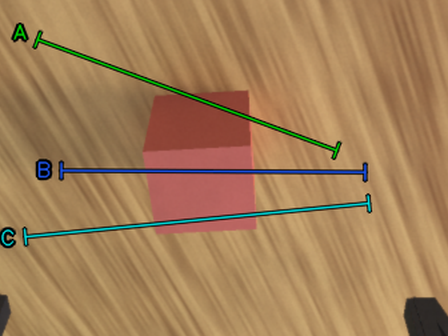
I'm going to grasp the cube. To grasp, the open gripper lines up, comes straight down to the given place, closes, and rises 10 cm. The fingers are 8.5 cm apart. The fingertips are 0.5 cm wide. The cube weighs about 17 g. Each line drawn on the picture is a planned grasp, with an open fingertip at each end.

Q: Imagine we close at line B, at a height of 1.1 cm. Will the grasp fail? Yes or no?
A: No
